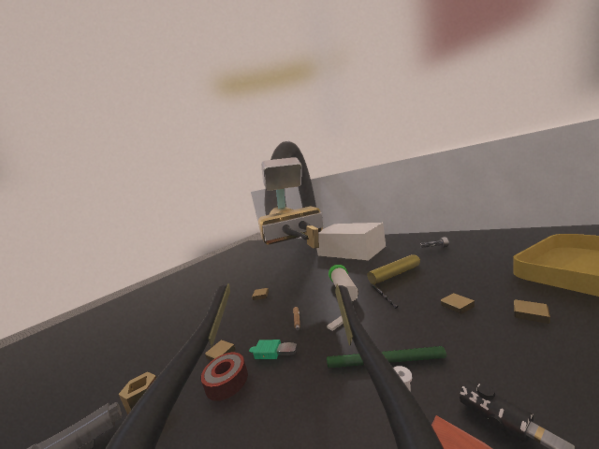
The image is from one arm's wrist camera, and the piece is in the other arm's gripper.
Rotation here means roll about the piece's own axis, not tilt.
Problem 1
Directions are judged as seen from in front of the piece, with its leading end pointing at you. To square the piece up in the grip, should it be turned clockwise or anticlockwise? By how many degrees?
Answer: Anticlockwise, 7°
